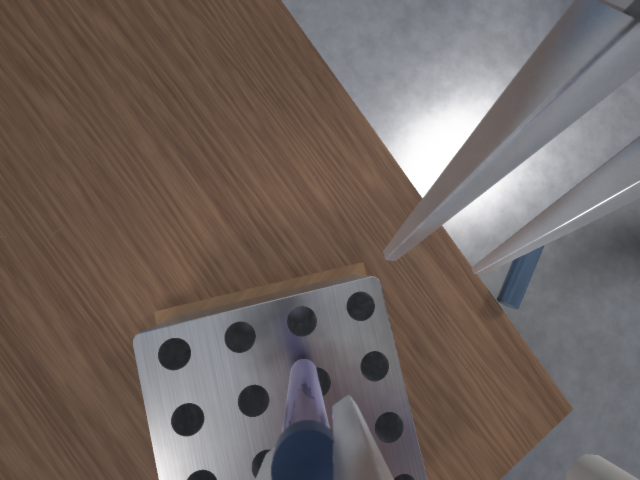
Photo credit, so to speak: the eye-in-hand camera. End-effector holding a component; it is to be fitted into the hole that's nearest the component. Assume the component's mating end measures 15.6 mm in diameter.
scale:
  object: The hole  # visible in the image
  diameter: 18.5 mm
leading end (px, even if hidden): x=303, y=372
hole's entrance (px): x=315, y=383
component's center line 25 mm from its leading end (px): x=304, y=384
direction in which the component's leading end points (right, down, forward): [-0.05, 0.18, 0.98]
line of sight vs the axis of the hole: 21.3°
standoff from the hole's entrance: 5 mm
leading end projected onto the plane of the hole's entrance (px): x=303, y=369
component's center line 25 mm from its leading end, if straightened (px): x=307, y=389
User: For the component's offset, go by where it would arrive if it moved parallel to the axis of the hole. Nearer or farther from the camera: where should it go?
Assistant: farther
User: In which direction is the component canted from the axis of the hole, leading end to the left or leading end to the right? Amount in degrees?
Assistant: right, 2.1°
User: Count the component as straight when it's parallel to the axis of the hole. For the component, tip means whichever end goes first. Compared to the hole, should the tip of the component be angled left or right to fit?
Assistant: Left.
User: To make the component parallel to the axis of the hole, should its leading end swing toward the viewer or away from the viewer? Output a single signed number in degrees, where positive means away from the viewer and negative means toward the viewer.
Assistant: -6.6
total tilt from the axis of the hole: 6.9°
